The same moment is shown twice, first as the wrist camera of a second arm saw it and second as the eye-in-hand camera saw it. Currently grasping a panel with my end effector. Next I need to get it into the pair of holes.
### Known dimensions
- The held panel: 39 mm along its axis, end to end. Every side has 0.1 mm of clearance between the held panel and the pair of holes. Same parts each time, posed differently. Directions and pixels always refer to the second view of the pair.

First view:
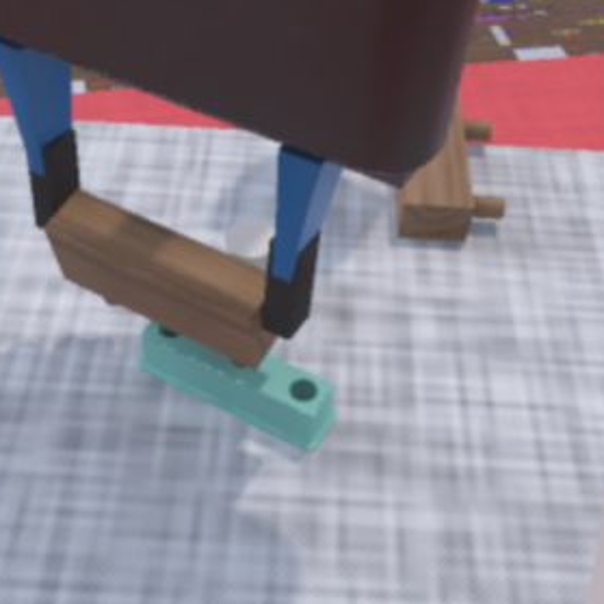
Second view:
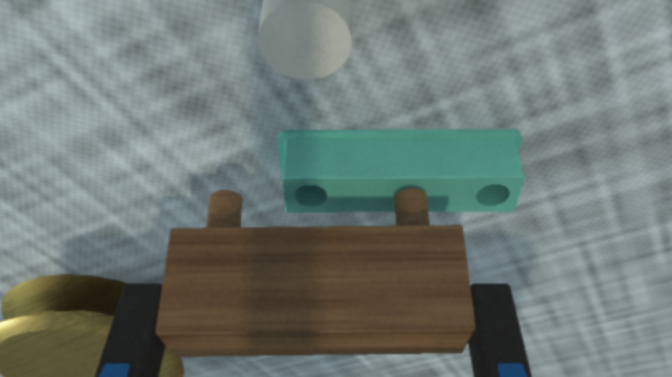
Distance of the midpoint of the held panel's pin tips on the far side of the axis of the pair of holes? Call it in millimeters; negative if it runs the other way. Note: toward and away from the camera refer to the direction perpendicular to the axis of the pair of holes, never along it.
-1.9

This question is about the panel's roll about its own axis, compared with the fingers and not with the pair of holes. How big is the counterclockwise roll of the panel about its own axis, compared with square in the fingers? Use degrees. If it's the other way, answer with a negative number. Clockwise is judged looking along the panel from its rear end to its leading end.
0

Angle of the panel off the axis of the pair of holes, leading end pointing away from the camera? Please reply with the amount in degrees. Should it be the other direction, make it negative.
-10

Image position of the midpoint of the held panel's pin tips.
[318, 196]

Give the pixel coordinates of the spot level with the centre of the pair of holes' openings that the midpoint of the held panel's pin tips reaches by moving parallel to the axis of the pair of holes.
[318, 193]

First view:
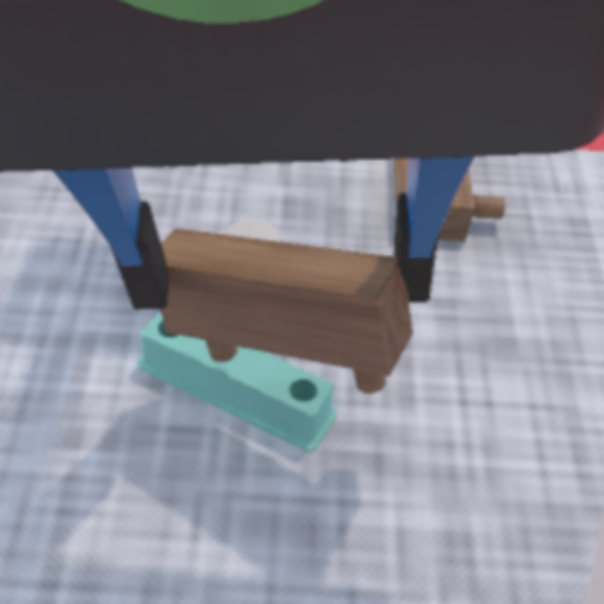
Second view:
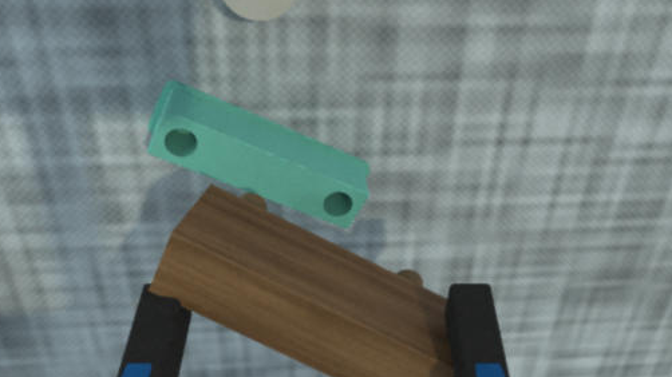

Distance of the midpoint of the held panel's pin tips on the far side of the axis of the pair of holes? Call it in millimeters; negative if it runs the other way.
14.8

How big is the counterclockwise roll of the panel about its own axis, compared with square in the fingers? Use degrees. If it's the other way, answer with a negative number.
-25

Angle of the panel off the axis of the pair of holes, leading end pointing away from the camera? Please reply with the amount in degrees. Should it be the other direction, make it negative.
9

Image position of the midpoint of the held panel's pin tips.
[330, 243]

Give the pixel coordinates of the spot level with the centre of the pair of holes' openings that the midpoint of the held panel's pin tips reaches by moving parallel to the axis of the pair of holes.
[327, 214]

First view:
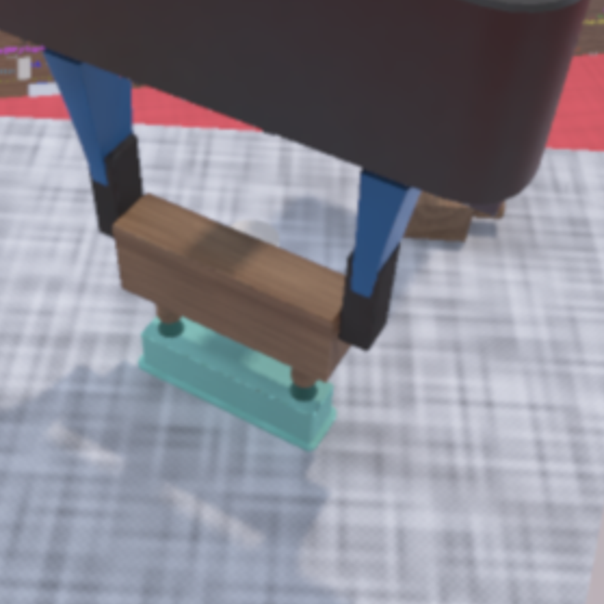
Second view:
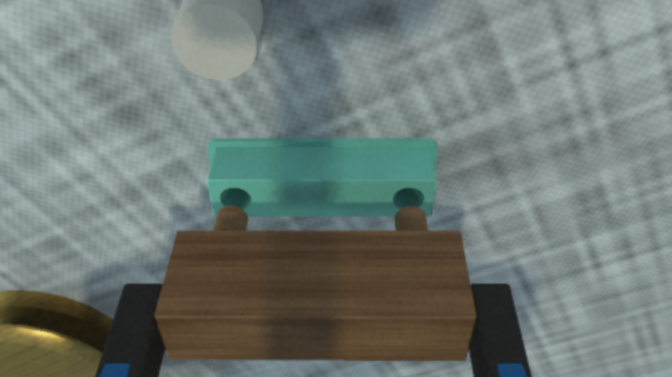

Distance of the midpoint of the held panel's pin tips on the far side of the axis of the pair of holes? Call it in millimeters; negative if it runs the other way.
0.1

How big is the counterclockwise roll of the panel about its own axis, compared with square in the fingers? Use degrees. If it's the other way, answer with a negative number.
0

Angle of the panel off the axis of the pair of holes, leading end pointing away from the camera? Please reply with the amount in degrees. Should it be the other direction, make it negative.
0

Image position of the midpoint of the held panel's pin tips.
[321, 215]

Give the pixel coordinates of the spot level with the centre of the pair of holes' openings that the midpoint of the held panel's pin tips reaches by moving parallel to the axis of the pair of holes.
[322, 199]

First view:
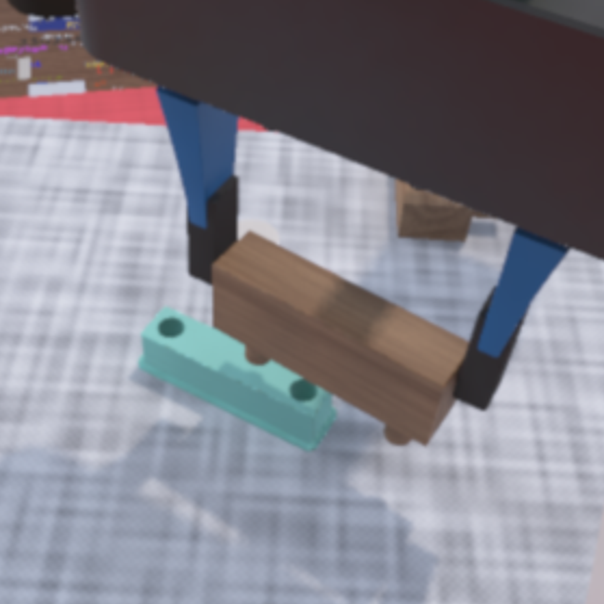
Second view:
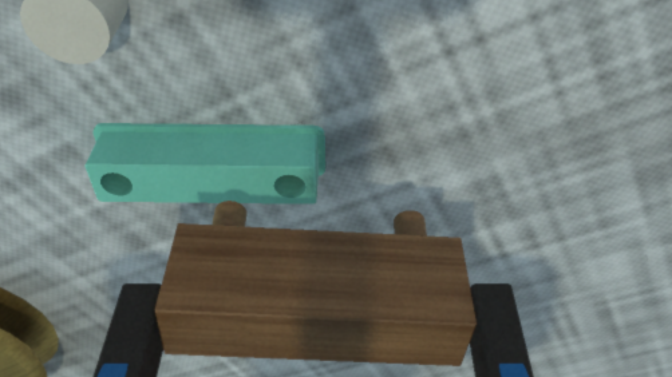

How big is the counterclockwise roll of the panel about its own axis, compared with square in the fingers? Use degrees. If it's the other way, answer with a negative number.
-4

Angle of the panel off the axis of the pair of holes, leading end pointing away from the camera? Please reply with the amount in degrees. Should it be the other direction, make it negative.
1

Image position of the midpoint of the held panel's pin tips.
[320, 215]

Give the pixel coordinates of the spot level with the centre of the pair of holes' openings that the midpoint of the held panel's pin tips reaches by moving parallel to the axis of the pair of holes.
[322, 195]

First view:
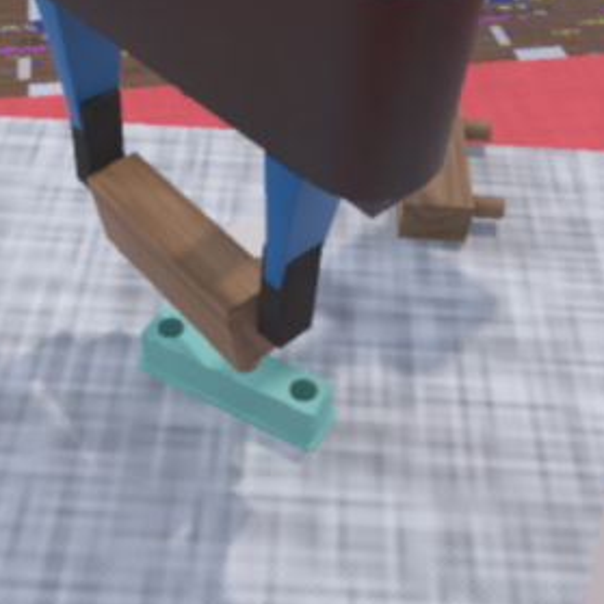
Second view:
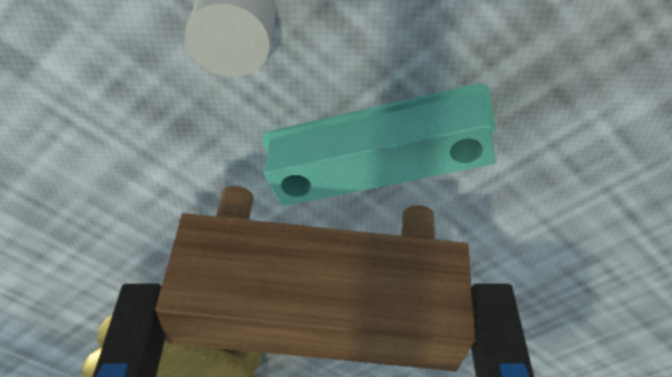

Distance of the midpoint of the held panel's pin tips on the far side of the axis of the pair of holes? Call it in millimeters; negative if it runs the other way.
2.6

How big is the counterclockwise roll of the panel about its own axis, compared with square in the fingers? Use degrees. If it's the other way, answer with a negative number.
-5

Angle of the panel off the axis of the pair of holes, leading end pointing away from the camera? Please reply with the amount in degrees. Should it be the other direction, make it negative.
-7

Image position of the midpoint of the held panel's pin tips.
[328, 203]

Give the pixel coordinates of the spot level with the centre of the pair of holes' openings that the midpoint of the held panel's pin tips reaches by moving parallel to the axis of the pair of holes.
[329, 175]
